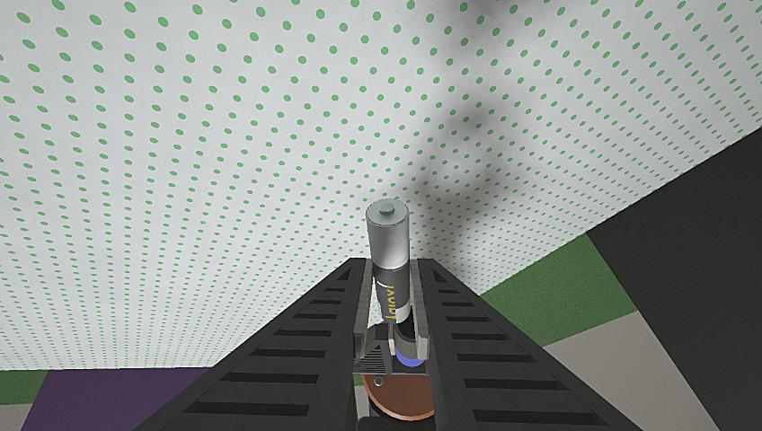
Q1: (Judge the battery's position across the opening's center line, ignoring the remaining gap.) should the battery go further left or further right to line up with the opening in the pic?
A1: further right
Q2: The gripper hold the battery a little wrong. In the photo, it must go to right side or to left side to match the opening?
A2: Right side
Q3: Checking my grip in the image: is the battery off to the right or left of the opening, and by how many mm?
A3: Left, 6.4 mm
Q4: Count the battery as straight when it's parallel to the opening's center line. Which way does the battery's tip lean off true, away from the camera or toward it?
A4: Toward
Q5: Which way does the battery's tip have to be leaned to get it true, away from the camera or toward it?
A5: Away
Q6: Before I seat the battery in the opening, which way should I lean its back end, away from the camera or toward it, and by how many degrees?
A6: Toward the camera, by 5 degrees.
